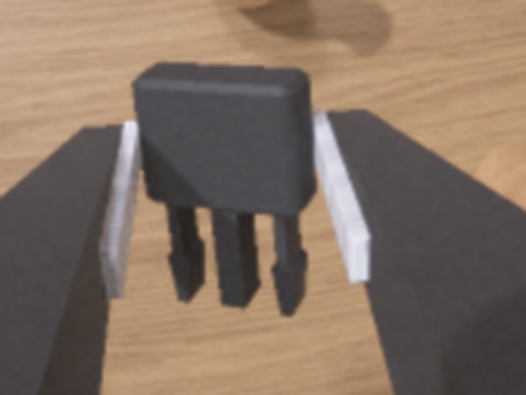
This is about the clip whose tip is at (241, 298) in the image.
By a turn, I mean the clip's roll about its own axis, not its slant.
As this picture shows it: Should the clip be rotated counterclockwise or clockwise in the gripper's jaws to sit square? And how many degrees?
24° counterclockwise
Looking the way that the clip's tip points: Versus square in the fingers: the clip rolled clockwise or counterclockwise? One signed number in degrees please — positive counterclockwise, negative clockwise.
-24
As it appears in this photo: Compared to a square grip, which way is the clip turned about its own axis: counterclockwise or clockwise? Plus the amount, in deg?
24° clockwise
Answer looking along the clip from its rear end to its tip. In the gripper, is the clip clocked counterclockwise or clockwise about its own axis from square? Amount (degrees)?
24° clockwise
